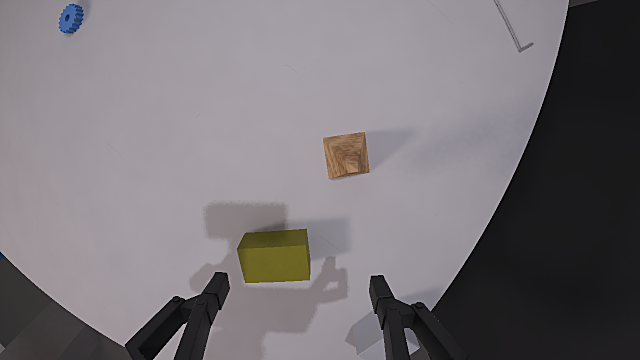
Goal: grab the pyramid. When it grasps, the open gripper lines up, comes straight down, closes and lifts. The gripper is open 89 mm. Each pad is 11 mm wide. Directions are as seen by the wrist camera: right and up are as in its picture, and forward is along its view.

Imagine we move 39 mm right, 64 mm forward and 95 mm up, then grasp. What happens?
It slips out as the fingers close.

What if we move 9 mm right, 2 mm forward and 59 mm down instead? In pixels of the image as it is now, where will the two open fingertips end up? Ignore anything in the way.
(249, 355) and (376, 356)

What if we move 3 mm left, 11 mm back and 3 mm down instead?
(219, 291) and (367, 295)

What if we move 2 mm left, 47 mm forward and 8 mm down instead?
(244, 270) and (356, 272)

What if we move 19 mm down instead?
(231, 307) and (368, 310)
